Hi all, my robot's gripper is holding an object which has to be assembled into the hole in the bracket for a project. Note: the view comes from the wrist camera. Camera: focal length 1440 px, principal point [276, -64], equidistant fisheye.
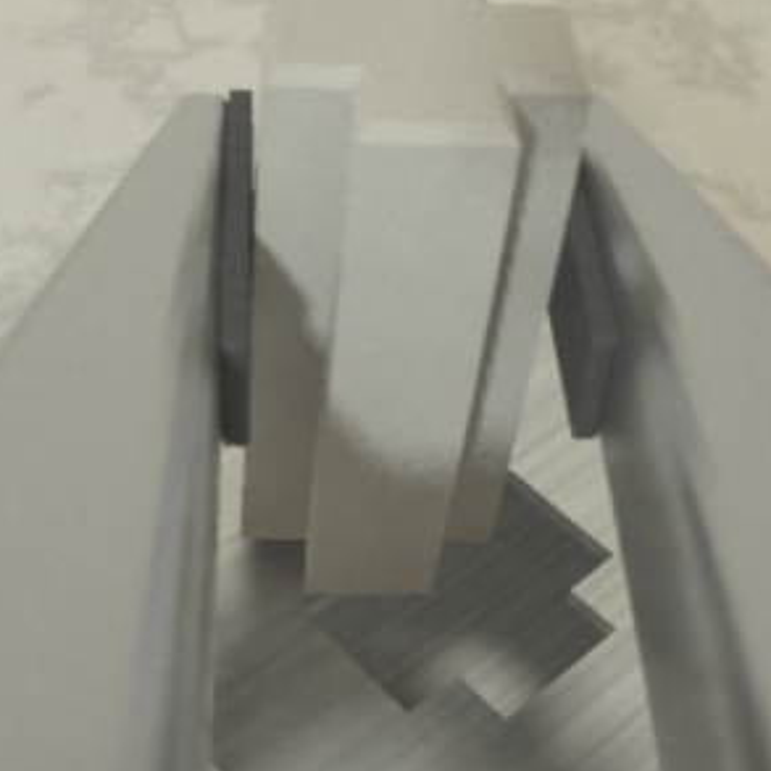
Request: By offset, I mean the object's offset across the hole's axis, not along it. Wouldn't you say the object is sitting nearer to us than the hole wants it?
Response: No
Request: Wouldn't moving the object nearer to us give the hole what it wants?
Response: Yes
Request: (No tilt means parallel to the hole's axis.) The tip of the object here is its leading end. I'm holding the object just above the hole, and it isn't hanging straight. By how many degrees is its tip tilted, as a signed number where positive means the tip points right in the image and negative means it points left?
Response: -2°
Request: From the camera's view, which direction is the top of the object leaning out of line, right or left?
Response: Right
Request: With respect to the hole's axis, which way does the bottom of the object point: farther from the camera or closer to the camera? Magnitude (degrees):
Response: 1° closer
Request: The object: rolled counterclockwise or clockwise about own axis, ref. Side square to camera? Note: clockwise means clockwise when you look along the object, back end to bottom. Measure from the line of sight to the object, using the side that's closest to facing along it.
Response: counterclockwise
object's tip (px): [362, 501]
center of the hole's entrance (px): [462, 584]
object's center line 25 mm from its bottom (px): [389, 311]
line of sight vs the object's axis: 38°
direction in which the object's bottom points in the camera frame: [-0.05, 0.87, 0.50]
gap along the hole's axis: 1.8 mm
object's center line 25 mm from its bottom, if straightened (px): [375, 315]
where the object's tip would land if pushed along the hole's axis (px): [361, 512]
